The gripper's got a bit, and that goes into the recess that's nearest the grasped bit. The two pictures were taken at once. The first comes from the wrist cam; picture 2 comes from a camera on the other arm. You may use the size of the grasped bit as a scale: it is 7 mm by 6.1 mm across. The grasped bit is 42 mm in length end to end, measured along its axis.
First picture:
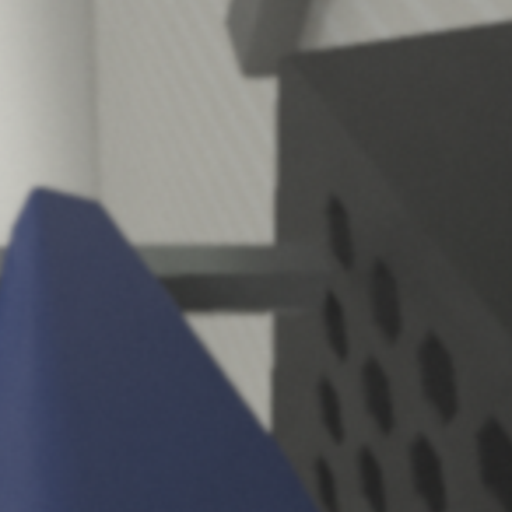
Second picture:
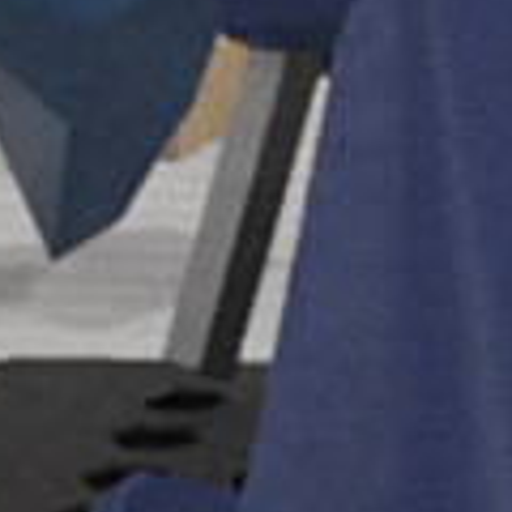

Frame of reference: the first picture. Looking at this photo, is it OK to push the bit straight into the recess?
No. Tilt the bit's rear end 7° down in the image and 22° farther from the camera, pivoting on its tip. Turn it 20° counterclockwise, as seen from its rear end. Shift the bit 3.5 mm up in the image. Then push it straight in.

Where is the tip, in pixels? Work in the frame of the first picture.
(310, 278)

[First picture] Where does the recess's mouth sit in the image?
(337, 235)

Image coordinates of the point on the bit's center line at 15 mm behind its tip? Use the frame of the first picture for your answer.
(175, 281)

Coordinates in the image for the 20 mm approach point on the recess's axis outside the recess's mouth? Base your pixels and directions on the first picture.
(127, 269)

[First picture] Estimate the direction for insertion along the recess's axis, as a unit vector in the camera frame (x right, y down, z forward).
[0.98, -0.16, 0.08]

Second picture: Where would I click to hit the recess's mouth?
(185, 398)

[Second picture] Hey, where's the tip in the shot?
(196, 373)

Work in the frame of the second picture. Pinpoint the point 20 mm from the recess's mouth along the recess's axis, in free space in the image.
(176, 156)

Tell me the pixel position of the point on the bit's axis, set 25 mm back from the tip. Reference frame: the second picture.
(281, 70)

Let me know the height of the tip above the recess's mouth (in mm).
3.0 mm

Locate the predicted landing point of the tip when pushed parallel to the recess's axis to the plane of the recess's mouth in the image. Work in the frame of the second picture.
(197, 409)

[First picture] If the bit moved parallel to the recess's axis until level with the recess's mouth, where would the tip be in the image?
(342, 273)

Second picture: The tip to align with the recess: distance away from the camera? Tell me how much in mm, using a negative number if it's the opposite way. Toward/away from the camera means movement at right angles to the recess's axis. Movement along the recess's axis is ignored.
3.4

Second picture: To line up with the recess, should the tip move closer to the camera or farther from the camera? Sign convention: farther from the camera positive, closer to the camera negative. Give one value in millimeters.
3.4
